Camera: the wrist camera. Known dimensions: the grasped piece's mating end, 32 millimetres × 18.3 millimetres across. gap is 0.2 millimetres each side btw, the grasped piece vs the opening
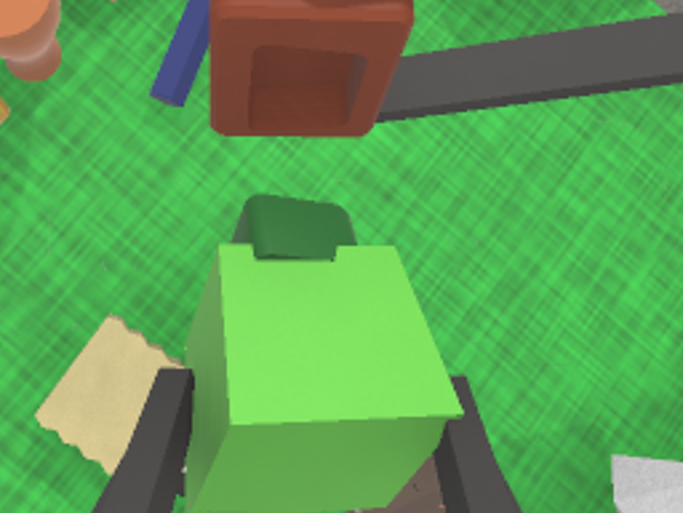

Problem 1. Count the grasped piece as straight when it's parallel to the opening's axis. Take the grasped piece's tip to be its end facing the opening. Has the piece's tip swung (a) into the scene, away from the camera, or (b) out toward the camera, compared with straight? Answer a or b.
a
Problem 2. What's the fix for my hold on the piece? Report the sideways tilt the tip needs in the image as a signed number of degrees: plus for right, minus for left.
8°
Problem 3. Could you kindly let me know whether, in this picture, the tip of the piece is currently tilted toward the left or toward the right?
The tip is tilted toward the left.
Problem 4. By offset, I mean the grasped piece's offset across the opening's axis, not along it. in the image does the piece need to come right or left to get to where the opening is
right
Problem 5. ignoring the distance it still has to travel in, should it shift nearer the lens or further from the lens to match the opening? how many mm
nearer the lens, 9.0 mm
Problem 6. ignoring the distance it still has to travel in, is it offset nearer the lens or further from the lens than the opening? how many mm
further from the lens, 9.0 mm
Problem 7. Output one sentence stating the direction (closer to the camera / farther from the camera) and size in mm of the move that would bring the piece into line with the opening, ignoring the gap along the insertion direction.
Move it 9.0 mm closer to the camera.
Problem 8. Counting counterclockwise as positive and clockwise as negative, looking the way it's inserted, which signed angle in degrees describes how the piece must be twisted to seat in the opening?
12°
